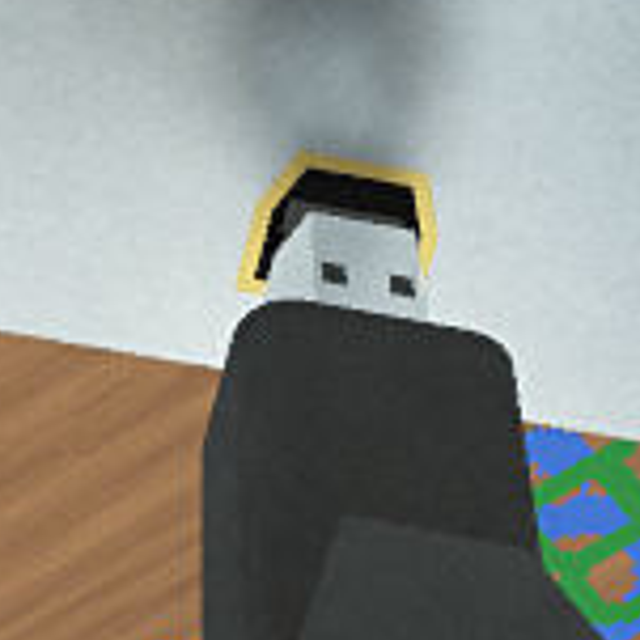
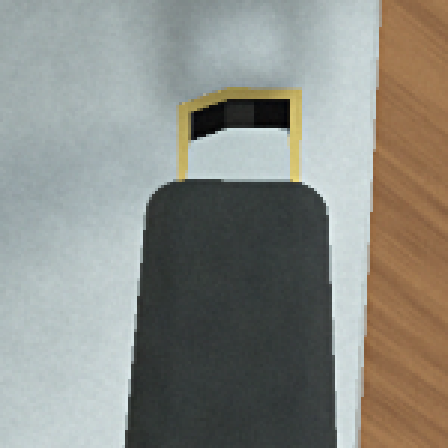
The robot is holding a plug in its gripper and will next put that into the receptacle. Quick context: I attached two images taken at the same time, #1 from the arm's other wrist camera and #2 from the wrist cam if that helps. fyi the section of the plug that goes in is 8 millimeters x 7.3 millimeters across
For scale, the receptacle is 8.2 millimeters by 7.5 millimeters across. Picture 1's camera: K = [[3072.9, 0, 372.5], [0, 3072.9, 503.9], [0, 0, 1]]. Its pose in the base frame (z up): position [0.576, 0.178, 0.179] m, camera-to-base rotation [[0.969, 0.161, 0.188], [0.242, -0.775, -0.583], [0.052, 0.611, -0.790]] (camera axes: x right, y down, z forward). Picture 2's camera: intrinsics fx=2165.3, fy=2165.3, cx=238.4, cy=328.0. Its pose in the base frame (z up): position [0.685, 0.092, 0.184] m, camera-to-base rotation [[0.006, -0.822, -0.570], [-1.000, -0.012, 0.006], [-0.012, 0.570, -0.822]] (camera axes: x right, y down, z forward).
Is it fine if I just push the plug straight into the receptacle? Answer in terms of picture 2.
Yes. It's lined up and straight, so slide it straight in.
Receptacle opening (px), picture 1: [343, 234]
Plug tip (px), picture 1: [346, 276]
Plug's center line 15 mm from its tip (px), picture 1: [358, 447]
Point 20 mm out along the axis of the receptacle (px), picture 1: [362, 459]
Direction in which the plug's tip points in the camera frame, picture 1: [-0.05, -0.61, 0.79]
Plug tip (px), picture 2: [238, 173]
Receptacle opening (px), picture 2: [239, 145]
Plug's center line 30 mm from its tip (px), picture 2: [232, 418]
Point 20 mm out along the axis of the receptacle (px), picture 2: [235, 292]
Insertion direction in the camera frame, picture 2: [0.01, -0.57, 0.82]
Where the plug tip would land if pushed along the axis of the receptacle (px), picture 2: [239, 146]
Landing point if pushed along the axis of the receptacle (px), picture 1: [342, 234]
